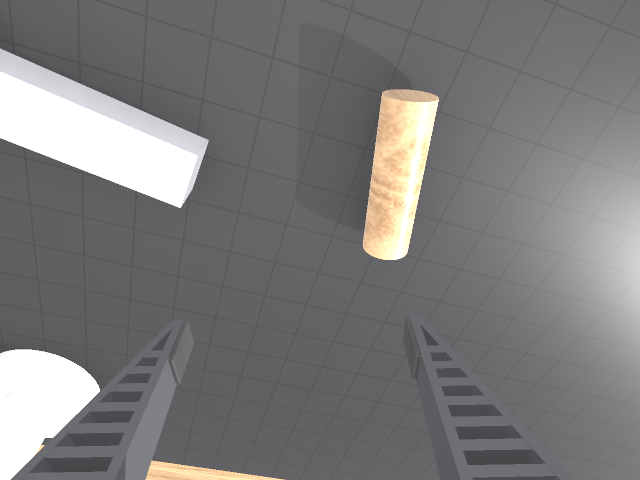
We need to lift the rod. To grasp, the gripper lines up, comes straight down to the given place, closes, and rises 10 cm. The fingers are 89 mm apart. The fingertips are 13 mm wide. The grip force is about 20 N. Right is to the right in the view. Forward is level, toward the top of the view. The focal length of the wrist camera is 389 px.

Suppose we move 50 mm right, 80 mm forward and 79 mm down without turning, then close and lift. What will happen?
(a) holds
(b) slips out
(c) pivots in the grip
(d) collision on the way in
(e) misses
a

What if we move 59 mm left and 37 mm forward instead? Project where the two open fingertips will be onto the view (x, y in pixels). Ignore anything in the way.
[11, 260] and [254, 255]

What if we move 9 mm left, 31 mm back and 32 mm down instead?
[201, 329] and [368, 326]
